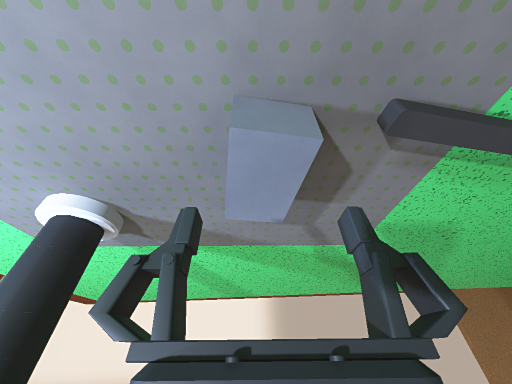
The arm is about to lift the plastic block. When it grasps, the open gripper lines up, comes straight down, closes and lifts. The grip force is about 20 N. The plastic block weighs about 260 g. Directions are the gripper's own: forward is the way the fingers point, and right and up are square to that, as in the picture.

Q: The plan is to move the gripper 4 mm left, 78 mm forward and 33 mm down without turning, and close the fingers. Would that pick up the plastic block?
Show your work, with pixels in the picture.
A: Open fingertips: (217, 166) and (303, 165)
Their height above the table: 10 mm
Way in: clear.
The fingers overlap it by 33 mm from their tips.
Width at the pads: 63 mm
Once gripped, the pads press on it about 10° from head-on.
Weight: about 260 g
Center of mass: (262, 170), 6 mm horizontally from the middle of where it's gripped
The pads can hold that.
Answer: Yes.
